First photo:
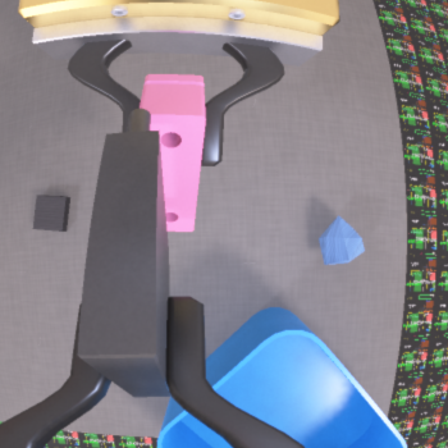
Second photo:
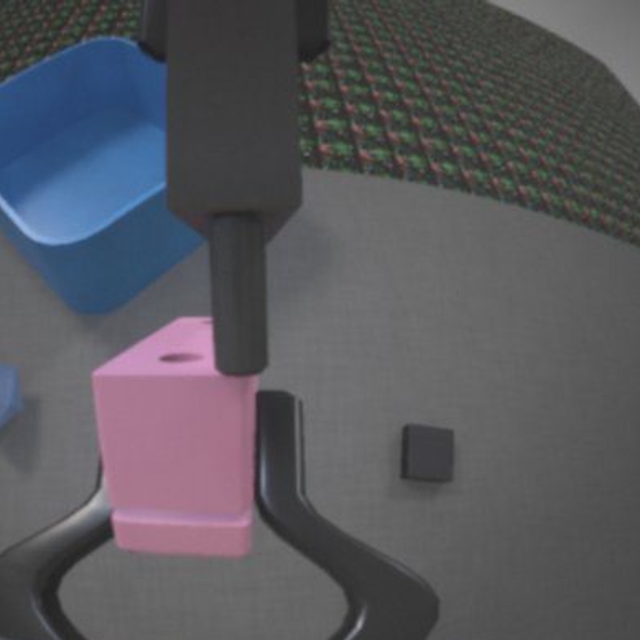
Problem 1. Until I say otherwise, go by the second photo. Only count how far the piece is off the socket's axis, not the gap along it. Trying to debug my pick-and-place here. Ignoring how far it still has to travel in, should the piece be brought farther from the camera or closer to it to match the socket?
Farther

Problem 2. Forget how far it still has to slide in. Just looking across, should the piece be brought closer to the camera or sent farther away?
farther away

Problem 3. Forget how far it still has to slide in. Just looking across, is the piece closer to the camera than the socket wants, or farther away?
closer

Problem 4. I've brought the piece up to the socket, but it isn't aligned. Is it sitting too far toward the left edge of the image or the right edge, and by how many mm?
The right edge, 6 mm

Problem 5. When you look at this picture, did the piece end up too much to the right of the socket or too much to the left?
right

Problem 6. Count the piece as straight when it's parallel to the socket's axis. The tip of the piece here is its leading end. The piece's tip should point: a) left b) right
a

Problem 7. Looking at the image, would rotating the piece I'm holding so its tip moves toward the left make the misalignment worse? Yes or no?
No
